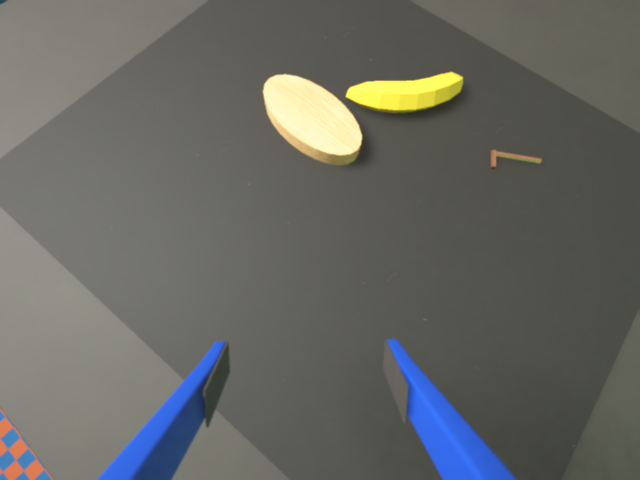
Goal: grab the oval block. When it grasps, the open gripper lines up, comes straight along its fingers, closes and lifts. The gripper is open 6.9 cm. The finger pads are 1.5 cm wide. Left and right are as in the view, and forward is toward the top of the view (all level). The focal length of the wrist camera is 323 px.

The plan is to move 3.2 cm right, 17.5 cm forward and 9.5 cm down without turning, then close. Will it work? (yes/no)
no

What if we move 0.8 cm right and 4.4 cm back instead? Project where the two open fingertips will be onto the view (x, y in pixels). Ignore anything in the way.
[240, 472] and [410, 468]

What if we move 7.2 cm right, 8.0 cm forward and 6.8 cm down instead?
[360, 235] and [453, 236]

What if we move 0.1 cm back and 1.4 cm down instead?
[236, 356] and [377, 355]

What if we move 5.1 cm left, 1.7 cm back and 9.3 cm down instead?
[183, 378] and [283, 376]
